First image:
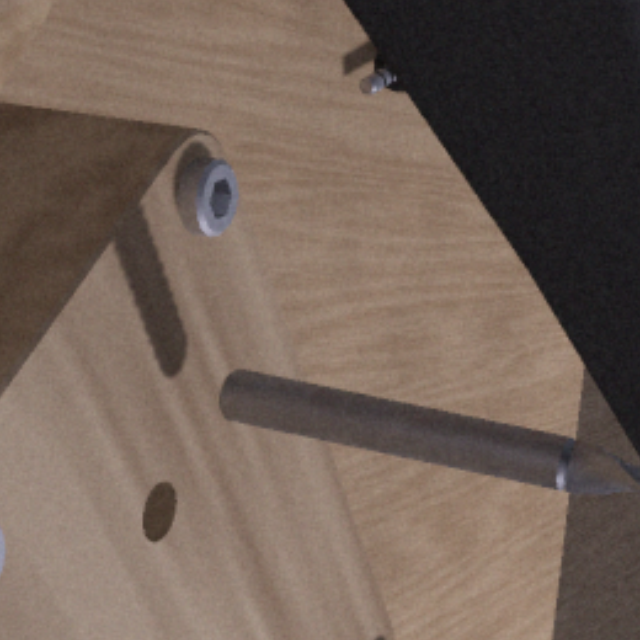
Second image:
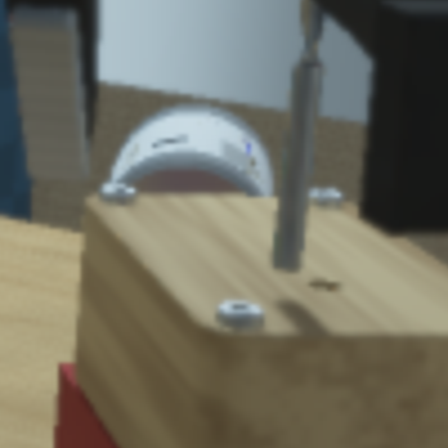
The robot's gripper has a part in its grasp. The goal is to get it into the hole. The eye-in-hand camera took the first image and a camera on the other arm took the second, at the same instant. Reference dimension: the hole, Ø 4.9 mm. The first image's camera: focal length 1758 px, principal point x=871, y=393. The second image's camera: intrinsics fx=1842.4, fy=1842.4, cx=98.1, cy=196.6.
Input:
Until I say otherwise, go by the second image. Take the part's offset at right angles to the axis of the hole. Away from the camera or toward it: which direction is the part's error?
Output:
Toward the camera.
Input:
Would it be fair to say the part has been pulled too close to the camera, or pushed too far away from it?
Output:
pulled
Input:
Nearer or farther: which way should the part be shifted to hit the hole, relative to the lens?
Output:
Farther
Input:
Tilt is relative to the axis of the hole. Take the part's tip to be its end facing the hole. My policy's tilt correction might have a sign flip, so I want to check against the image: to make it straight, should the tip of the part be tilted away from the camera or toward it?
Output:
The tip should be tilted away from the camera.
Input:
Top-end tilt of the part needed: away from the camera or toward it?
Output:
The top end needs tilting 3° toward the camera.
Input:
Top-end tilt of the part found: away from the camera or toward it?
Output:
The top end is tilted 3° away from the camera.
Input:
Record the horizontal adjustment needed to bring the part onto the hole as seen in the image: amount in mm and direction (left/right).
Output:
5.6 mm right
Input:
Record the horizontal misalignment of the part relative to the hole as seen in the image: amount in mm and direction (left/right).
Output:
5.6 mm left
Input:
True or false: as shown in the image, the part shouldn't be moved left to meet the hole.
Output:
True
